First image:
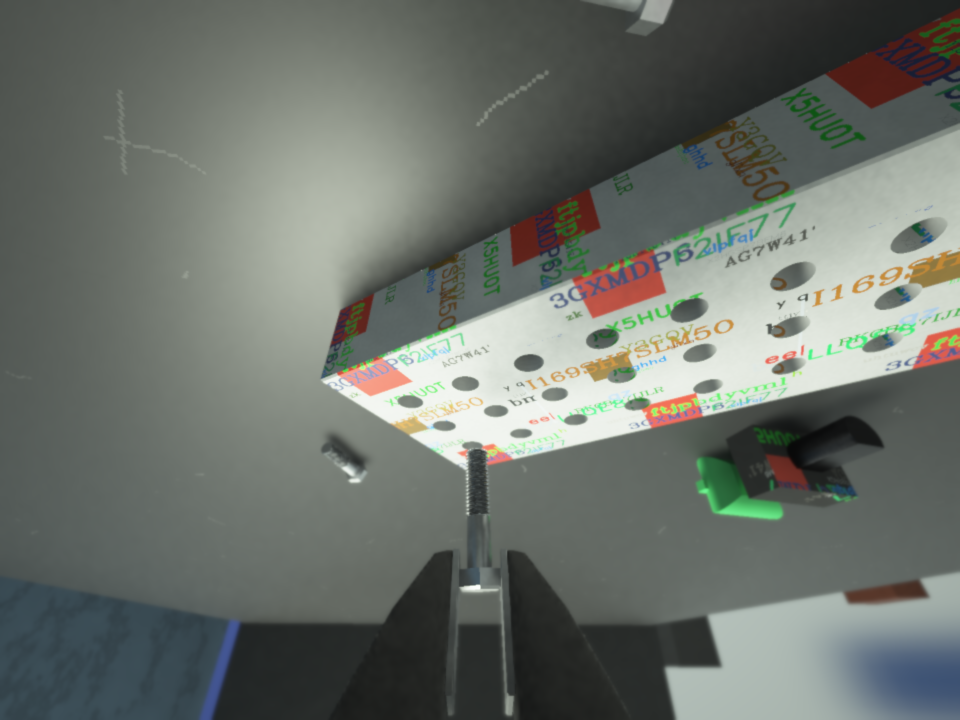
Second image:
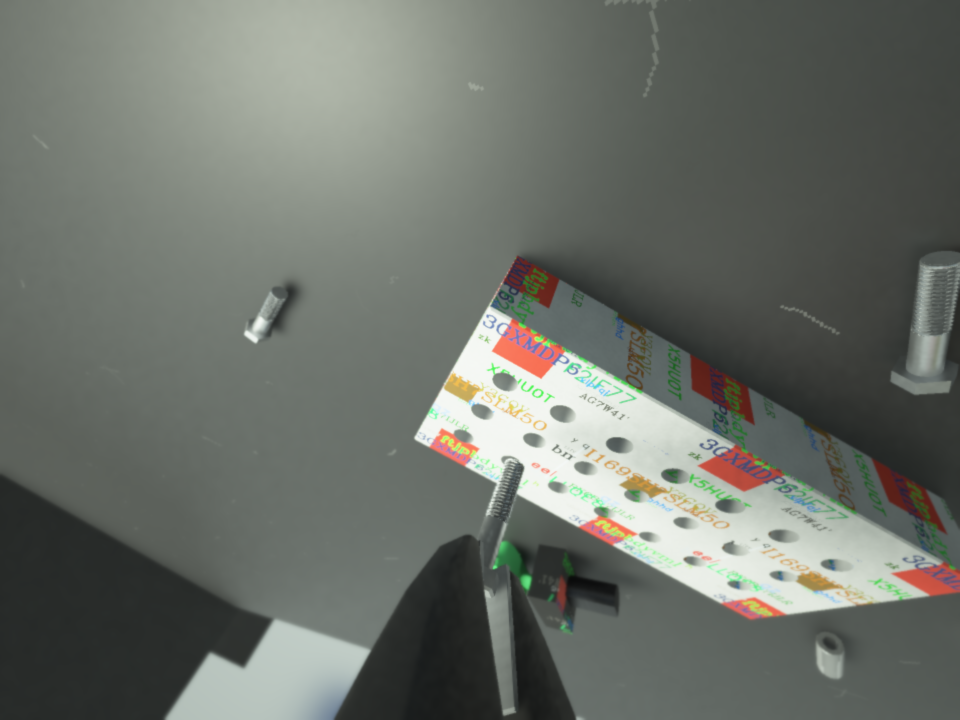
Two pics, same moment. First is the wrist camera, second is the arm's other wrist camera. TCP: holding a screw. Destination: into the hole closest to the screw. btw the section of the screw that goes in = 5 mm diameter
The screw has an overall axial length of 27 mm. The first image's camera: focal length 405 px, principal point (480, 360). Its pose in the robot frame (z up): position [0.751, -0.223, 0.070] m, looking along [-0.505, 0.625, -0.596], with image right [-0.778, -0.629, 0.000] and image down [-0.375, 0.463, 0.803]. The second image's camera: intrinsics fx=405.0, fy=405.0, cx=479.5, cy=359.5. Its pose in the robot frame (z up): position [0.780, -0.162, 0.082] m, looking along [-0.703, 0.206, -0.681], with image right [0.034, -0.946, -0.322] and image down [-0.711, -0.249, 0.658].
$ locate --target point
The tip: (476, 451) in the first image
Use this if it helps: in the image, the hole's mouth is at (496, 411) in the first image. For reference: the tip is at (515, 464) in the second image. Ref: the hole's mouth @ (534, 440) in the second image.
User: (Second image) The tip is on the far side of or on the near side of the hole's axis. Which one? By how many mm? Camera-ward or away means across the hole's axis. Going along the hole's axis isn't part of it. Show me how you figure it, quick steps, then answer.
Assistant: The second image: tip at (515, 464), hole at (534, 440)
The first image: tip at (476, 451), hole at (496, 411)
Let g be the gap along the axis, d the offset away from the second image's camera, and s the offset to the right in the second image
s ≈ -2.7 mm
In the second image it looks 6.5 mm out along the axis: 0.82 g + 0.58 d + 0.01 s = 6.5
In the first image it looks -4.6 mm across the axis (right is positive): 0.71 d + 0.7 s = -4.6
Solving: g = 10.7 mm, d = -3.8 mm
Answer: near side, 3.8 mm

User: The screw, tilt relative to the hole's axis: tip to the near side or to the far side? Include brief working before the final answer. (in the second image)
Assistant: If it were straight, the screw would be seen about 59° from end-on
It's seen about 62° from end-on
Its back end leans 62 - 59 = 3° to the far side, so its tip points to the near side
Answer: near side

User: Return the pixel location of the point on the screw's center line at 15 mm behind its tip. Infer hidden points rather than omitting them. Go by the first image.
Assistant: (478, 521)

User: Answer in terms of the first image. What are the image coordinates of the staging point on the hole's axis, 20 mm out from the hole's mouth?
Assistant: (498, 493)

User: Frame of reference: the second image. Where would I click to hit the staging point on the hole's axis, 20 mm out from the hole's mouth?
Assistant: (513, 512)

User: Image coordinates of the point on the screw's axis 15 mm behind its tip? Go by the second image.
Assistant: (494, 526)

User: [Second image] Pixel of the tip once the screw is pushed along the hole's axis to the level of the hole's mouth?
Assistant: (526, 428)

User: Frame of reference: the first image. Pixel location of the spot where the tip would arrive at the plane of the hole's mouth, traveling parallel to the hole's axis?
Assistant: (477, 410)

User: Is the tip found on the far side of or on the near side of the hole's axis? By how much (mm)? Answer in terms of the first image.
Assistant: near side, 0.6 mm
